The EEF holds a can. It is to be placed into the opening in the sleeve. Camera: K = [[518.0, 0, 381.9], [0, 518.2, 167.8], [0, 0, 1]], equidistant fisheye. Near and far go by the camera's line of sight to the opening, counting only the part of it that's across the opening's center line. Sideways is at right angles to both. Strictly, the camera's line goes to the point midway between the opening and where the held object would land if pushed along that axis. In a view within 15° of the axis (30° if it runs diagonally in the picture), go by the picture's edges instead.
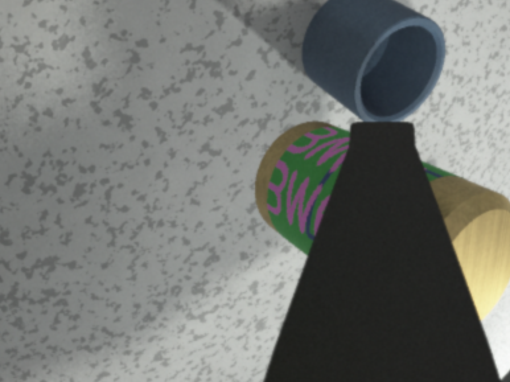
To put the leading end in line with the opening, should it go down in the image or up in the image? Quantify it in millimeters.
Up, 34.2 mm

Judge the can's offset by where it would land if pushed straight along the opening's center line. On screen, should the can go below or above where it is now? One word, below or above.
above

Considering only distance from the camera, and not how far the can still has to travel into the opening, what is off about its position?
It is too close to the camera

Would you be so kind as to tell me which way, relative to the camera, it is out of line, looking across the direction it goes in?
Toward the camera

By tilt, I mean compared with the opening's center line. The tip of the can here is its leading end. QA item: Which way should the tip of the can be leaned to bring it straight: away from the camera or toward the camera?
The tip should be leaned 11.5° toward the camera.

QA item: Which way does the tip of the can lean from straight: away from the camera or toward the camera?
The tip leans 11.5° away from the camera.

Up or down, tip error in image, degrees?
Down 11.7°

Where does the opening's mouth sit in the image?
(403, 74)

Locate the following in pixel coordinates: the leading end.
(302, 176)

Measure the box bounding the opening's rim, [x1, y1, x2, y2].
[363, 27, 439, 118]

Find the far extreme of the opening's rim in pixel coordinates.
(423, 95)

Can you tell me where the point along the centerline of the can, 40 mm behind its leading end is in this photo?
(437, 253)

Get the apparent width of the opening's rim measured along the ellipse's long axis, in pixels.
102 px

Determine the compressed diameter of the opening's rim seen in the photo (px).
62 px

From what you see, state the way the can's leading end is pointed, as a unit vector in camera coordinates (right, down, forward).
[-0.65, -0.30, 0.70]

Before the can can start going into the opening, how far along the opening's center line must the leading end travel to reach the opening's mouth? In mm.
15.9 mm

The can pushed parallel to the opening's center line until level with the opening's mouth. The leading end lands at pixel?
(265, 139)

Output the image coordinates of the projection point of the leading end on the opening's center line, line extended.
(444, 101)
